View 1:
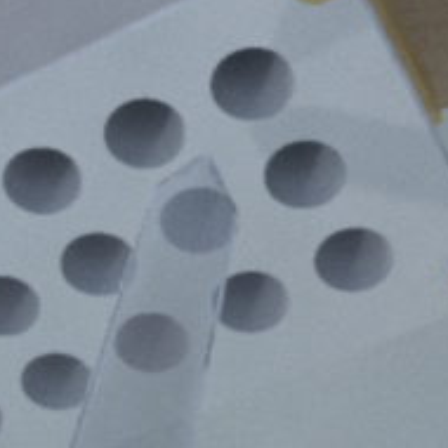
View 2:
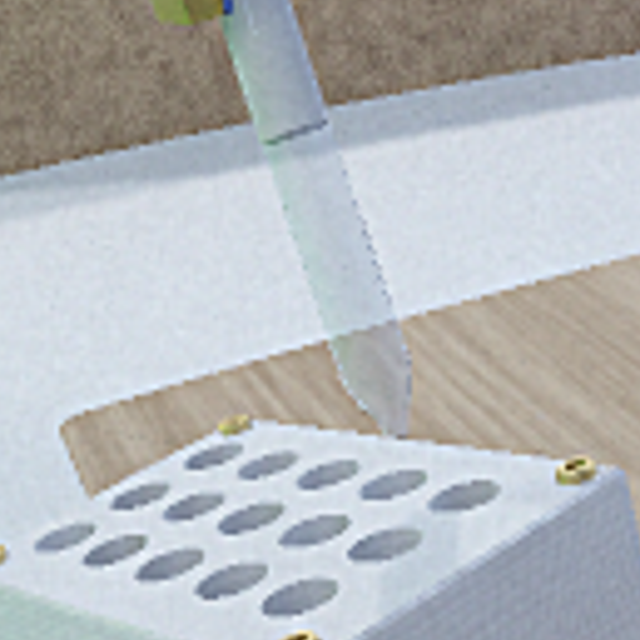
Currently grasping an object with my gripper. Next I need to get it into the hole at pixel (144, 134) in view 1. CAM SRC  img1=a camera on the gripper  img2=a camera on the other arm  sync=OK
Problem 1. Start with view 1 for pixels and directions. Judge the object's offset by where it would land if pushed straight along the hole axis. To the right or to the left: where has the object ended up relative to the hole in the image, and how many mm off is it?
To the right, 8.2 mm
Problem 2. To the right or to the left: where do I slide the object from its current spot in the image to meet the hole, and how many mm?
To the left, 8.2 mm
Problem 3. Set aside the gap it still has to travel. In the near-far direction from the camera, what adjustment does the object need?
Move it farther from the camera.
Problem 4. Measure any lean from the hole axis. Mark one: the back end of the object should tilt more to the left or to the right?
right
